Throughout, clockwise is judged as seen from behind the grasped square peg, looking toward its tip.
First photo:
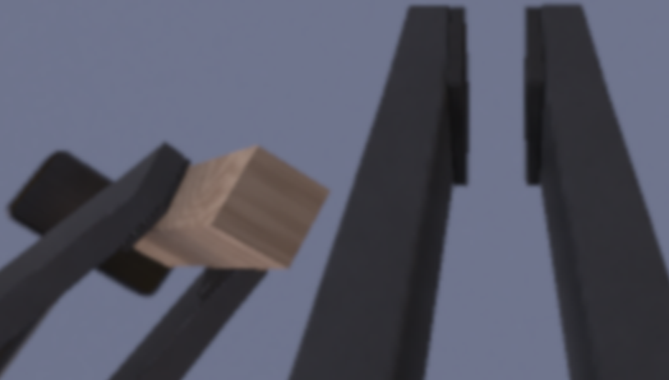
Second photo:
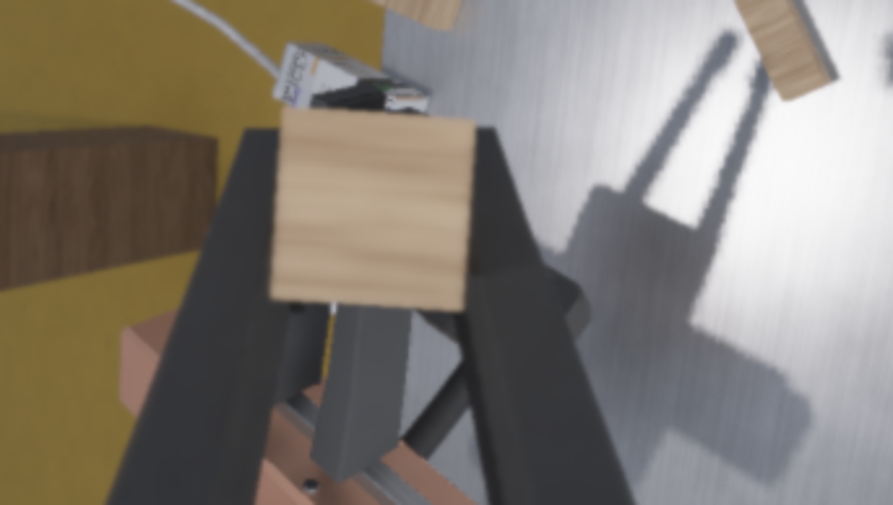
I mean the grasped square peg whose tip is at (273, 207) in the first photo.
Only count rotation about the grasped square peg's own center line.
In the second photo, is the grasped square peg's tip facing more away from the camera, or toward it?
Away
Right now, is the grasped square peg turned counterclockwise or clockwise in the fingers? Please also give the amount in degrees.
4° clockwise
